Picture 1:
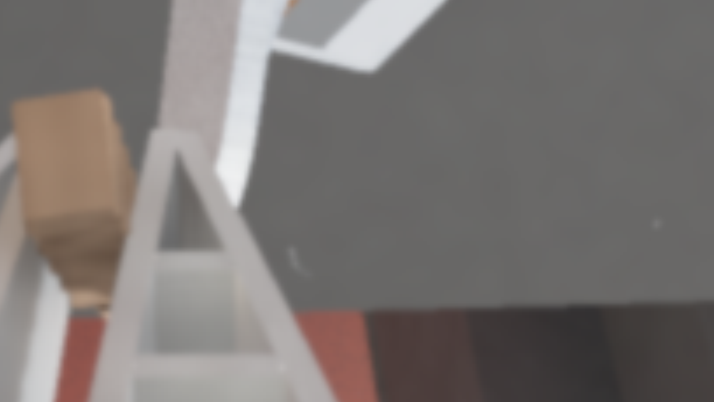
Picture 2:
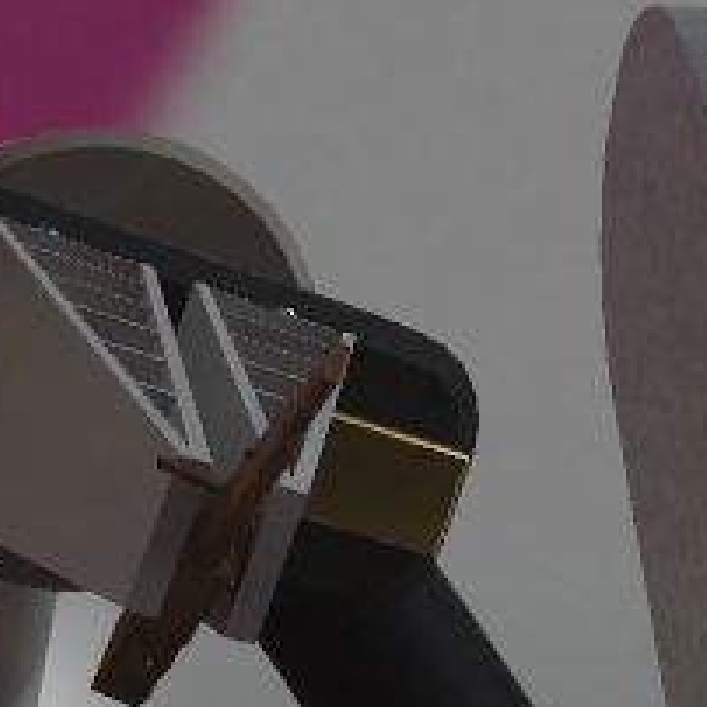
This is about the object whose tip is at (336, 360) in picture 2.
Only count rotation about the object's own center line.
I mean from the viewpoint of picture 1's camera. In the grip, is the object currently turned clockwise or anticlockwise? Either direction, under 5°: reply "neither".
Anticlockwise

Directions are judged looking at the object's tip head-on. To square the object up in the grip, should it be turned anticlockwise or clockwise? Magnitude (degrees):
Anticlockwise, 8.8°

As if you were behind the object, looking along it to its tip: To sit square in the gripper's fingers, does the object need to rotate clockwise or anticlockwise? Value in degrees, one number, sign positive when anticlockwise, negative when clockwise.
-8.8
